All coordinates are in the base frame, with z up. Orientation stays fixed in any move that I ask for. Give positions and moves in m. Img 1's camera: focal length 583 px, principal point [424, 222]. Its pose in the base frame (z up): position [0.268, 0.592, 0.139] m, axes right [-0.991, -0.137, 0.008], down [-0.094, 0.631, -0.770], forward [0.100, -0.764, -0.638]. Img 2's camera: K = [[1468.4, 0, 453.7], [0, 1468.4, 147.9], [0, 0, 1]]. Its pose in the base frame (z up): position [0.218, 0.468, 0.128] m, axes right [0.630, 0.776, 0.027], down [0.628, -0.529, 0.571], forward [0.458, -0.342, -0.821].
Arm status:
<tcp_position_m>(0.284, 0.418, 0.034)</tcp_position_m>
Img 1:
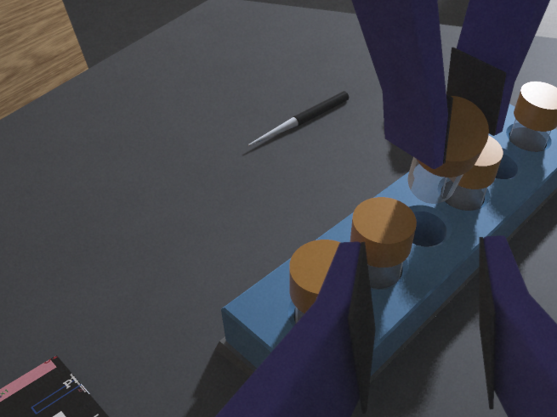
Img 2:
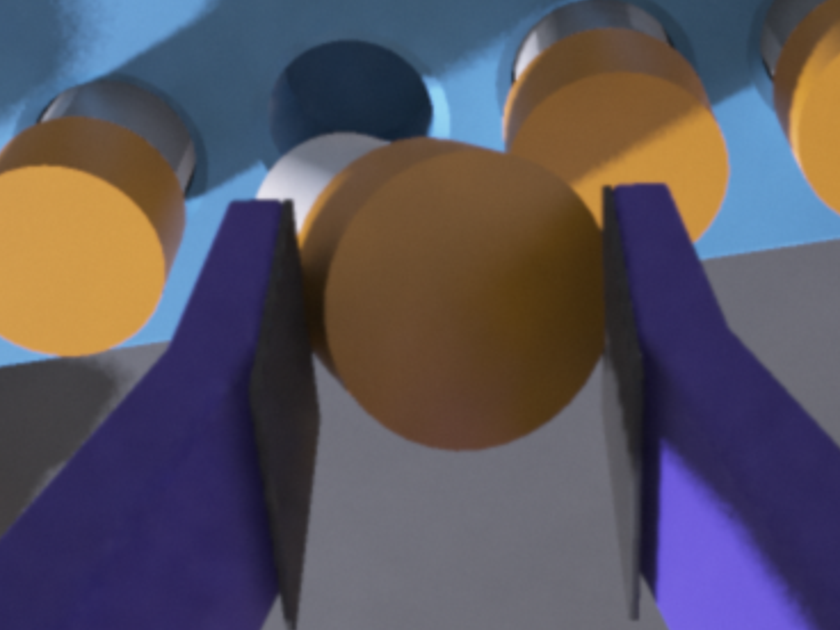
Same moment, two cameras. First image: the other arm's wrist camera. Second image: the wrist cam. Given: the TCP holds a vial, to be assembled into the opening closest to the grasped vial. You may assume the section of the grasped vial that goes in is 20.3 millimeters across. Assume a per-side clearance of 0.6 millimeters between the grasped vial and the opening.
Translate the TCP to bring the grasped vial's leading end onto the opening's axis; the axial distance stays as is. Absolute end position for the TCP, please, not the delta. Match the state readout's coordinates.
(0.283, 0.418, 0.034)
